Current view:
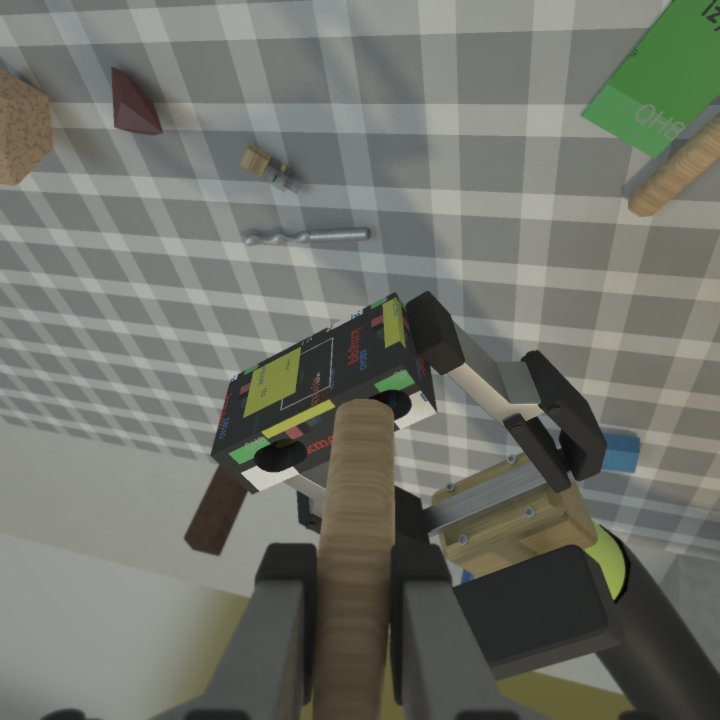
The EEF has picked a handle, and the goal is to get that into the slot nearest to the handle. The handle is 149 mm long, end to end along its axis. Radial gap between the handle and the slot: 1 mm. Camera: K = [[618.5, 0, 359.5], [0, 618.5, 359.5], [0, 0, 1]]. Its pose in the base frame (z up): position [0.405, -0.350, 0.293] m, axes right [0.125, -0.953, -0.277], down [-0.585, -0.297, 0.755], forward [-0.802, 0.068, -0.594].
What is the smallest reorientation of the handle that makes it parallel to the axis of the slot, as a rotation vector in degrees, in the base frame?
[3, -5, -2]

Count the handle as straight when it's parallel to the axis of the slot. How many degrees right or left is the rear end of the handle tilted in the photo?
2° left.

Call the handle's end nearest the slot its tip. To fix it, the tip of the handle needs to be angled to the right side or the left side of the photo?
It needs to be angled to the left side.

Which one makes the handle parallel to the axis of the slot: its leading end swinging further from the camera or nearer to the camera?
Nearer

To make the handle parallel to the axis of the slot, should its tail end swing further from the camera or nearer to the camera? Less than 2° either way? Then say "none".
Further

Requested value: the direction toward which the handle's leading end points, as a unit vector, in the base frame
[-0.38, 0.17, -0.91]

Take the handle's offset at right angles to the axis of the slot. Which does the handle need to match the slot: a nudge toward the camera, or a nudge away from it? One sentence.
It needs a nudge away from the camera.

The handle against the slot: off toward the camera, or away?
toward the camera

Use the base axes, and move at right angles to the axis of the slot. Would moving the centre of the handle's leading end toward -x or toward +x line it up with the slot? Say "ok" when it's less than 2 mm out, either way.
-x

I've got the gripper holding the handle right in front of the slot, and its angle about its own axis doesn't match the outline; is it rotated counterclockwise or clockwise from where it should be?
It's rotated 32° clockwise from where it should be.

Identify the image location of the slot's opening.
(382, 409)

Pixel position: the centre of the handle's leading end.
(365, 407)

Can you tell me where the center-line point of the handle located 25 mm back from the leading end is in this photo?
(361, 467)

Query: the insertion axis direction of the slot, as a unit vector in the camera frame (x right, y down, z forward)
[0.00, -0.60, 0.80]

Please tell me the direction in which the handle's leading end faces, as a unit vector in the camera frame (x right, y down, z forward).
[0.04, -0.51, 0.86]

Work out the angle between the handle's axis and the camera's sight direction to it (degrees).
35

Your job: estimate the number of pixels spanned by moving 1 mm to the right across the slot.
3.4

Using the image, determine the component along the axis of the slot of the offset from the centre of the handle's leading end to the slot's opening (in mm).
6.7

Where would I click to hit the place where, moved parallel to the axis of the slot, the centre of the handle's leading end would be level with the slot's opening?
(365, 392)
